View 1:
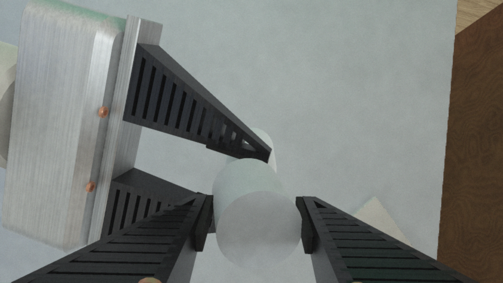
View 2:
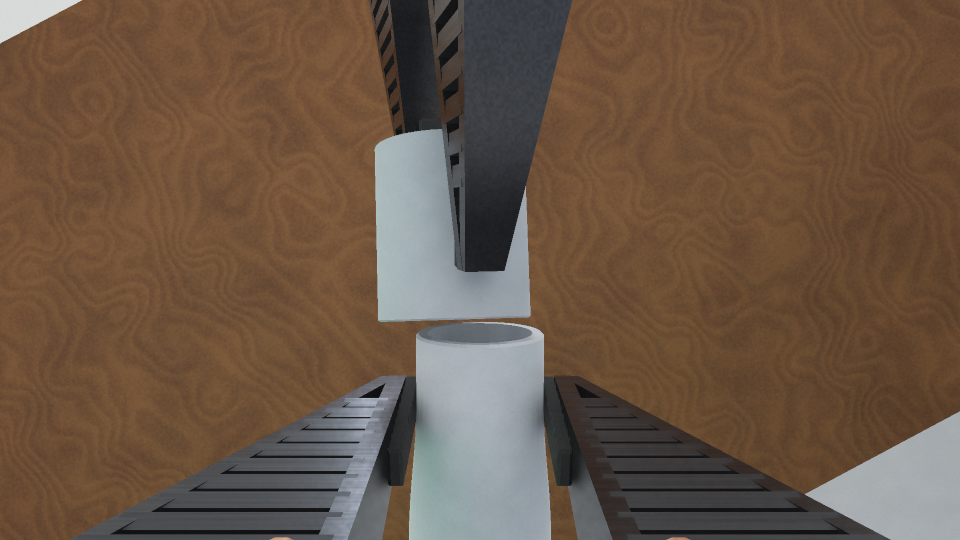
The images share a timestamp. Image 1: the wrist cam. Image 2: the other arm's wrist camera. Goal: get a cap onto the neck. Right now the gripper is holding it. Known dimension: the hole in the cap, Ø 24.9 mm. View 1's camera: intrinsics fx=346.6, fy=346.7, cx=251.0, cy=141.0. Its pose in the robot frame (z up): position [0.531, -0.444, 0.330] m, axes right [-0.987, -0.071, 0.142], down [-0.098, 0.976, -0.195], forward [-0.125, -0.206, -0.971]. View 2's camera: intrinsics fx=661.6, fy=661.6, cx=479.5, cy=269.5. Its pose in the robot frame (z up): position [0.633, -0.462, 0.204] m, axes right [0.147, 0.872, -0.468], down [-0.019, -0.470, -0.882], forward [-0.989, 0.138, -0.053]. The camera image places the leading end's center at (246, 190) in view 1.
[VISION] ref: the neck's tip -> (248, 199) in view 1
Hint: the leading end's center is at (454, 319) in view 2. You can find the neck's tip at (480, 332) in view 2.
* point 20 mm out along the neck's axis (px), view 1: (247, 223)
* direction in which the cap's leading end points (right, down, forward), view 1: [-0.15, -0.27, 0.95]
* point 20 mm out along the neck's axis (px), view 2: (480, 223)
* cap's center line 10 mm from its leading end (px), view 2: (453, 264)
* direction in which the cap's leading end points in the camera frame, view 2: [0.03, 1.00, -0.07]
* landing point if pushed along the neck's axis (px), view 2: (454, 334)
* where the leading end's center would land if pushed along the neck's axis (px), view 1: (246, 187)
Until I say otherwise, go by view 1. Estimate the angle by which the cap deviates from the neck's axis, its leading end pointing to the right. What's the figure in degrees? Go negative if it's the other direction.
-10
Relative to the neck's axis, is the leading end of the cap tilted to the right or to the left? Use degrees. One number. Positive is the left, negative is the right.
10
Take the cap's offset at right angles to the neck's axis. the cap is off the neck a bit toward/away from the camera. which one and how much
toward, 4.9 mm
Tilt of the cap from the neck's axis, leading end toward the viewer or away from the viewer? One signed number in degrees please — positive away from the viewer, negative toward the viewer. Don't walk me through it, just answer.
0
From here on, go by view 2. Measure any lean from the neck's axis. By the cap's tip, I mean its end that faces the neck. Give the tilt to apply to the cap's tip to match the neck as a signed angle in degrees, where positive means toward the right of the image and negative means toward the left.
-2°
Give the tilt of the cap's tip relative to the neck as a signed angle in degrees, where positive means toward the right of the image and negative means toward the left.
+2°
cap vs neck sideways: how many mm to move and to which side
4.6 mm, right
